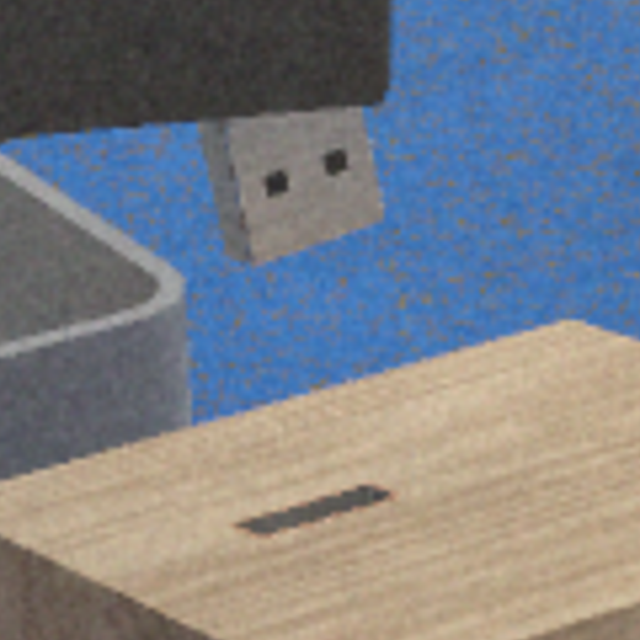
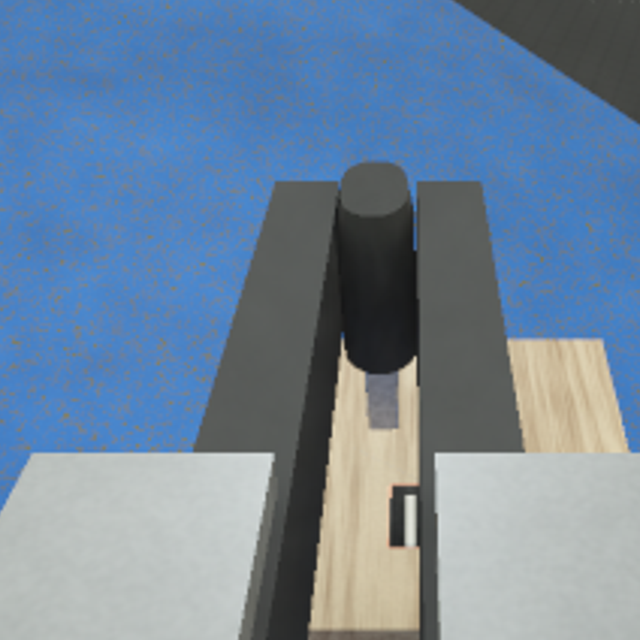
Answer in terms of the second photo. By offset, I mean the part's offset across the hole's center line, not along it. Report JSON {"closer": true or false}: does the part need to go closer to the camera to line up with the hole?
{"closer": true}
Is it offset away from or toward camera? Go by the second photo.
Away
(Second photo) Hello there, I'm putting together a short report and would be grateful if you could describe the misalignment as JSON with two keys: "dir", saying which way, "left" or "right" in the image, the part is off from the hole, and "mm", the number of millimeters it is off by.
{"dir": "left", "mm": 3}
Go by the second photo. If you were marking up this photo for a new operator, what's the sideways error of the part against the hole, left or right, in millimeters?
Left, 3 mm
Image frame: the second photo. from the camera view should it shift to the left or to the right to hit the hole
to the right
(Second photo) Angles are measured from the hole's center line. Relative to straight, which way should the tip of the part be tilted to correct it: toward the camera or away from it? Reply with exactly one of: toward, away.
toward
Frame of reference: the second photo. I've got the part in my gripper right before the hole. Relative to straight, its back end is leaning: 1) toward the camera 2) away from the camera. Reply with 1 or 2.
1
